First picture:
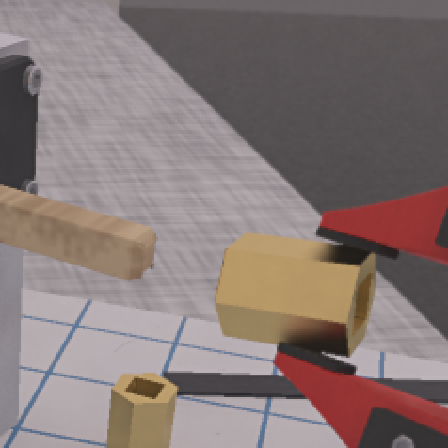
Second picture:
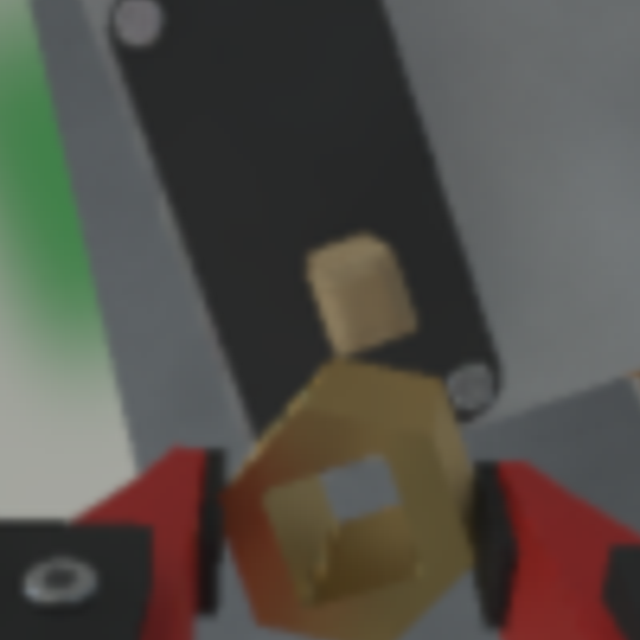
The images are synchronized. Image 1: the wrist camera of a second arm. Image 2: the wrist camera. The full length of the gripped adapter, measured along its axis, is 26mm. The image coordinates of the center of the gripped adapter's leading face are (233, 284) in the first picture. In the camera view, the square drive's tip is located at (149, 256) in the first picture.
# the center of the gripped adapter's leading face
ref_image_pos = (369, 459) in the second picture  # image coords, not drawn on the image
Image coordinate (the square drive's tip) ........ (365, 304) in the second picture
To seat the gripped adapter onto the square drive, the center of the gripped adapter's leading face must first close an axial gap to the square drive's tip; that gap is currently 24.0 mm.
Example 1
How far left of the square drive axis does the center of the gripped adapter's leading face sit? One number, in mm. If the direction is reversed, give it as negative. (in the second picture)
0.5
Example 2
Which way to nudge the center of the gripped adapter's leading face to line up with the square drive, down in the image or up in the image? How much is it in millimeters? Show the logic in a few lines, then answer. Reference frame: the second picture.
Leading end at (369, 459), square drive at (365, 304)
Gap along the axis ≈ 24.0 mm
Pushed straight on, it lands at (358, 418)
Its miss has a component of 114.2 px down in the image
Scale that way ≈ 9.03 px/mm
Offset = 114.2 / 9.03 = 12.6 mm
=> Up, 12.6 mm
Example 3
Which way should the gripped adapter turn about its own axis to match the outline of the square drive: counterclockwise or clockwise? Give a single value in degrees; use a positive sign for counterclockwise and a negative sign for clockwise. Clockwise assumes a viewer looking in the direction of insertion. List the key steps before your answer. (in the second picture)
Across its leading end, its midline runs from (281, 487) to (459, 431)
Matched to the square drive, that would run from (281, 487) to (459, 430)
So it's rolled about 0°
=> 0
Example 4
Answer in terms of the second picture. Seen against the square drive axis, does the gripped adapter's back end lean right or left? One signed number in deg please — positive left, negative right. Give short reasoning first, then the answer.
Leading end at (369, 459)
20 mm back along its center line: (349, 513)
If it were straight, that would be at (381, 507)
The difference has a component of 31.4 px left
At about 12.51 px/mm, that's 31.4 / 12.51 = 2.5 mm
Its back end leans asin(2.5 / 20) = 7° that way, so its leading end points right
=> 7
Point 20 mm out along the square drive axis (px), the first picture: (233, 281)
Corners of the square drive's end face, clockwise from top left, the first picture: (142, 245), (158, 234), (154, 268), (139, 279)
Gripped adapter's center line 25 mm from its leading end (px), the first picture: (357, 302)
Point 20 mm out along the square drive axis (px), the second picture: (374, 321)
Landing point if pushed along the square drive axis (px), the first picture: (126, 252)
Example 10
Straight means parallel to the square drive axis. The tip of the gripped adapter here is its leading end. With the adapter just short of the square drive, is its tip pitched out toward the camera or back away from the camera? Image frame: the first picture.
Back away from the camera
